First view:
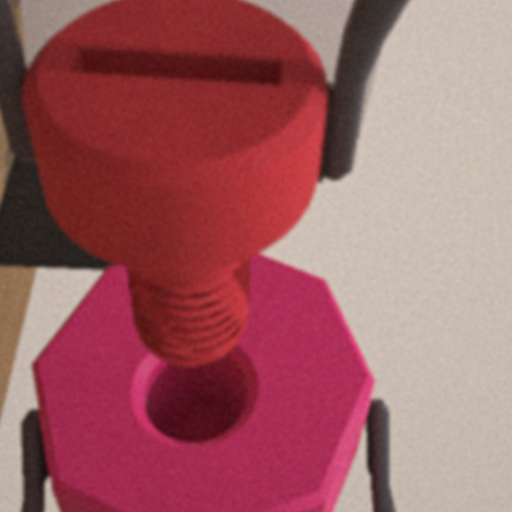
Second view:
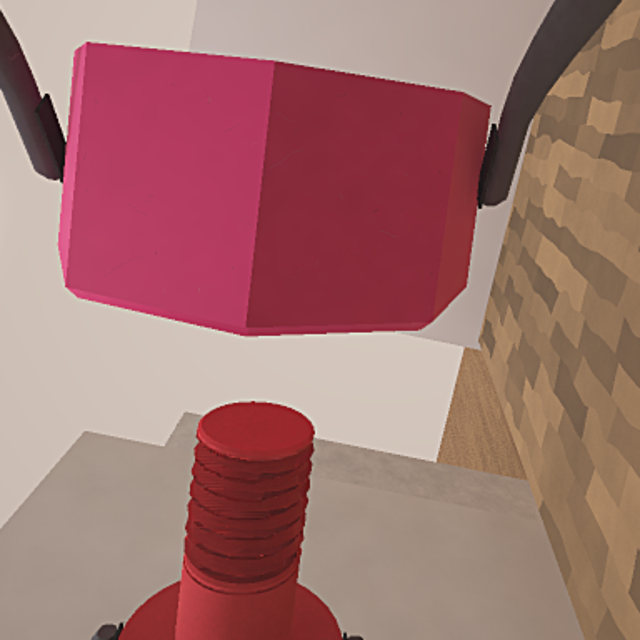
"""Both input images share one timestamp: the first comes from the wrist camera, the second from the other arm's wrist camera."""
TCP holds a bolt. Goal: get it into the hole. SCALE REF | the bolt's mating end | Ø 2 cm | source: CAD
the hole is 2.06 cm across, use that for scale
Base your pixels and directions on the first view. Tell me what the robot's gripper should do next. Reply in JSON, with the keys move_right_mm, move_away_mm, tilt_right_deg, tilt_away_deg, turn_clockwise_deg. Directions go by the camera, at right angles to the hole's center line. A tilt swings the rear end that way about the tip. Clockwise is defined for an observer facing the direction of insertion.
{"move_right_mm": 0.0, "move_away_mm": 0.0, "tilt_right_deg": 0, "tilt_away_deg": 0, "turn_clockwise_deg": 0}
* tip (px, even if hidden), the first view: [192, 317]
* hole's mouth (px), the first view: [195, 387]
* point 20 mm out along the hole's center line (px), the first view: [192, 330]
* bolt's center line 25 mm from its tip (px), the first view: [187, 225]
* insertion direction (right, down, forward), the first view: [-0.08, 0.72, 0.69]
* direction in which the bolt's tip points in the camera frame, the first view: [-0.08, 0.72, 0.69]
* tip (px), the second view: [257, 424]
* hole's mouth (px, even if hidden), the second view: [273, 282]
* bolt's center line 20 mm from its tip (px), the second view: [244, 538]
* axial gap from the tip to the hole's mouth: 24.0 mm
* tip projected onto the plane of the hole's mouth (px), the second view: [273, 282]
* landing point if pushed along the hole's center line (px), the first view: [195, 387]
